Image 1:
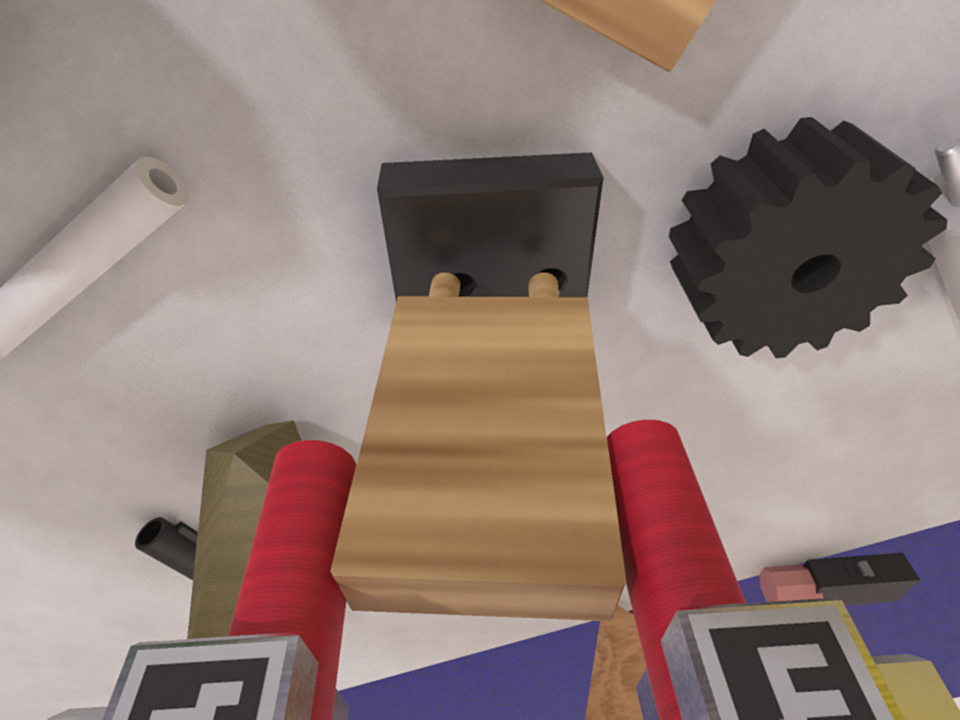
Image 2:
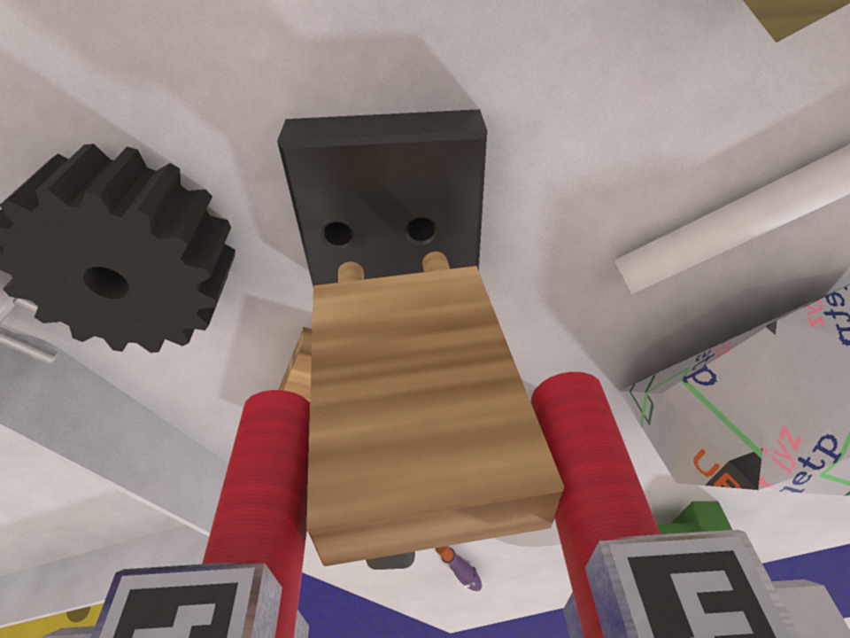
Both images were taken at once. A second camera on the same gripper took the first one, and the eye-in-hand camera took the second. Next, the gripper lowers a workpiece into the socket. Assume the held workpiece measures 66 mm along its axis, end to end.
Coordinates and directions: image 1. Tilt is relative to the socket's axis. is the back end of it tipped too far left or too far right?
left

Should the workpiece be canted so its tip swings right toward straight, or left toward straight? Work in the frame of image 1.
Left

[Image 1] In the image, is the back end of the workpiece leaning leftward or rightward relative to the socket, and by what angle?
Leftward, 6°

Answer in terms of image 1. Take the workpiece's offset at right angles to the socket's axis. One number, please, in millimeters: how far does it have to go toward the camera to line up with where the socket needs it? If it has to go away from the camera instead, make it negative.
-6 mm

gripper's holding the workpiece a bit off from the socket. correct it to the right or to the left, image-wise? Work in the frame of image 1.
to the right

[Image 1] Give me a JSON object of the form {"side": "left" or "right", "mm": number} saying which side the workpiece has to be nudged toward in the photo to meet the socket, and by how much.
{"side": "right", "mm": 2}

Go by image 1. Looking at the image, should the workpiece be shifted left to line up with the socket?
No
